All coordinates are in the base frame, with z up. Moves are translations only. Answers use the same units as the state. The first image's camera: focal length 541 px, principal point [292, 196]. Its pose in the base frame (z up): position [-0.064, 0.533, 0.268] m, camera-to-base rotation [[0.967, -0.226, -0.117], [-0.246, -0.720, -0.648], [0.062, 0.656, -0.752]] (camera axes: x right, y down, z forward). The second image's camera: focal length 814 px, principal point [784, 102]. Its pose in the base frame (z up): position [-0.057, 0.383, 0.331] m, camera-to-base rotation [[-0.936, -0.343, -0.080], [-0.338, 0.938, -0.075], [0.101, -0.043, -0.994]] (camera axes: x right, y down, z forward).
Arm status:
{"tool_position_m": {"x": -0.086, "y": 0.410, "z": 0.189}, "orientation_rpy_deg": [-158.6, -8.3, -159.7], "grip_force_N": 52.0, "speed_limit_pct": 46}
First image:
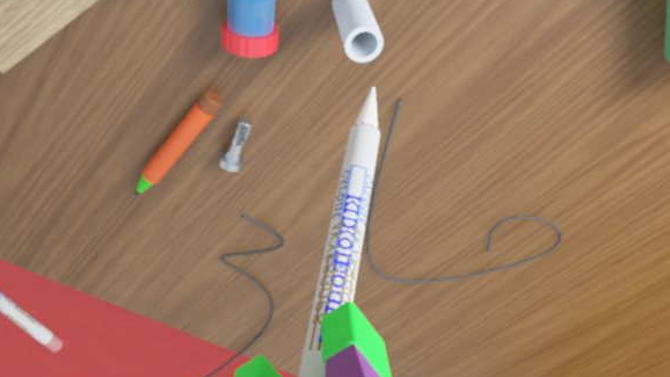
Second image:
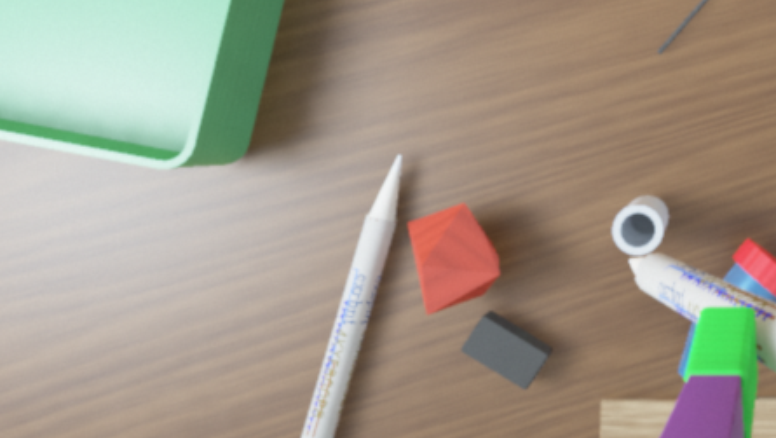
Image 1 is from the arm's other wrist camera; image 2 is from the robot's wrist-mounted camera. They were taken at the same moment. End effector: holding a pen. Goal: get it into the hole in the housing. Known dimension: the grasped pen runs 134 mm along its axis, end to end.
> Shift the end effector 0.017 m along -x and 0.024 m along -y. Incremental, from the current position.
{"x": -0.017, "y": -0.024, "z": 0.000}
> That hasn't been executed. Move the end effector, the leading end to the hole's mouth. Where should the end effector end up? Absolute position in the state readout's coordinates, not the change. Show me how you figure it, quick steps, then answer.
Now at {"x": -0.086, "y": 0.410, "z": 0.189}
Move by {"x": 0.003, "y": -0.003, "z": -0.042}
x: -0.086 + 0.003 = -0.083
y: 0.410 - 0.003 = 0.407
z: 0.189 - 0.042 = 0.147
So: {"x": -0.083, "y": 0.407, "z": 0.147}
